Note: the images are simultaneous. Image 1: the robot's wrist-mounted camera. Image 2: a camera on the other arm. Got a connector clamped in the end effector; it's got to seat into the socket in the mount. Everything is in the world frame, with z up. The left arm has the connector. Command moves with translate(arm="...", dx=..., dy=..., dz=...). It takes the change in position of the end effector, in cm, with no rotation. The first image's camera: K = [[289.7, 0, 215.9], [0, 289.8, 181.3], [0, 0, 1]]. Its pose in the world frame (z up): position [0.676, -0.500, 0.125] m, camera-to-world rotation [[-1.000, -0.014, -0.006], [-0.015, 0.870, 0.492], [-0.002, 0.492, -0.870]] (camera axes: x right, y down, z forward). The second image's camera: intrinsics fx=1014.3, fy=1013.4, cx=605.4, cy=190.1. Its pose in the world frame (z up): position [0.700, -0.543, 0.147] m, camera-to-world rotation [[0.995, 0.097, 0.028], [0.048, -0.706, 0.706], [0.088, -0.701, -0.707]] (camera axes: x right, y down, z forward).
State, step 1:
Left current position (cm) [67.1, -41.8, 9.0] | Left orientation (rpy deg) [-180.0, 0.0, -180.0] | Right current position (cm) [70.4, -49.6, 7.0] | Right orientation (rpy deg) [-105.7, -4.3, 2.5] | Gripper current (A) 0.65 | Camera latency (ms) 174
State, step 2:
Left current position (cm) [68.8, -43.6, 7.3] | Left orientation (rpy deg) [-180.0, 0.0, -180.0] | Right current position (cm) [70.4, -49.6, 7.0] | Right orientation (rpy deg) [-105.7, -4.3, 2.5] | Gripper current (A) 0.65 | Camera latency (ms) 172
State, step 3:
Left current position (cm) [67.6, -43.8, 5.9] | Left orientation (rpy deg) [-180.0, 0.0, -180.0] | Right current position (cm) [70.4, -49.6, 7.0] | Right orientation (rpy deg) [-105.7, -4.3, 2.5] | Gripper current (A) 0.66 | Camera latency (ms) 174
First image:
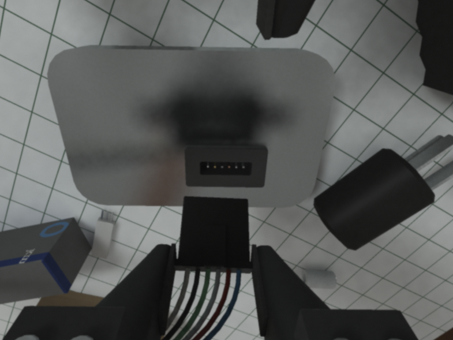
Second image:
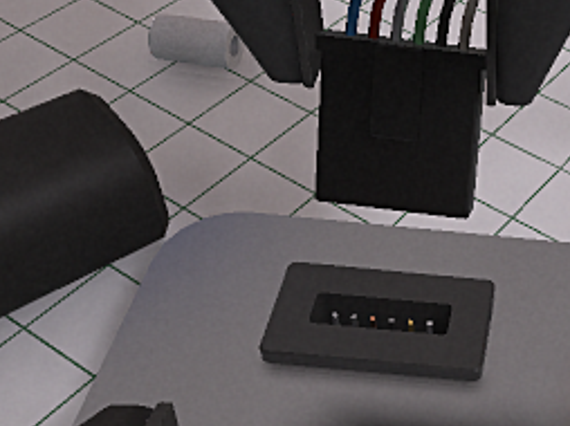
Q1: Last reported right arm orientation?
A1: [-105.7, -4.3, 2.5]

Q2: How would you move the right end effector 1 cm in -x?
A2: translate(arm="right", dx=-1.0, dy=0.0, dz=0.0)
